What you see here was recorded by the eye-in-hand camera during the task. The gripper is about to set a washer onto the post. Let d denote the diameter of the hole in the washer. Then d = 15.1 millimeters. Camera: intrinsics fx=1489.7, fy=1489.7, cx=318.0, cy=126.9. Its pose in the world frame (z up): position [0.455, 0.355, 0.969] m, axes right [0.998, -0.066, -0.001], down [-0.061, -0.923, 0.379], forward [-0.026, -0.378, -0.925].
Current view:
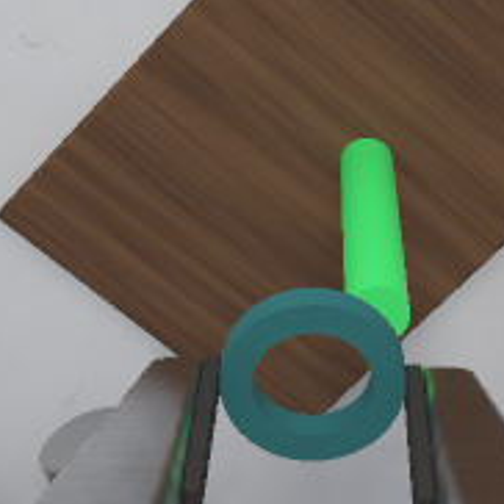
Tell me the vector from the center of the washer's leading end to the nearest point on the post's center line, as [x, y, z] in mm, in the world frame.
[8.6, 1.2, 0.0]
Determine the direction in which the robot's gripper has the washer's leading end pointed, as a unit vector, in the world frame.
[-0.01, 0.04, -1.00]
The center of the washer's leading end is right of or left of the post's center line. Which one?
Left
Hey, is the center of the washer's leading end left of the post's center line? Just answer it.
Yes
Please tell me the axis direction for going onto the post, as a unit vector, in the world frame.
[0.00, 0.00, -1.00]
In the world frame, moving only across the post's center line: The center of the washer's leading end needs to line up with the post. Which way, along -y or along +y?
+y
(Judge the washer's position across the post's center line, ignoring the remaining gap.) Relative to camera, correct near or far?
Near
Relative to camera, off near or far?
Far
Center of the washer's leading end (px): (312, 365)
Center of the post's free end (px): (377, 315)
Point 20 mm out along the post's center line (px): (383, 398)
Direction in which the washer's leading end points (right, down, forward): [-0.01, -0.42, 0.91]
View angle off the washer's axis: 33.8°
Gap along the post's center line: 9.7 mm
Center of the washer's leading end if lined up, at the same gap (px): (380, 353)
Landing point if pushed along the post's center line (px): (312, 327)
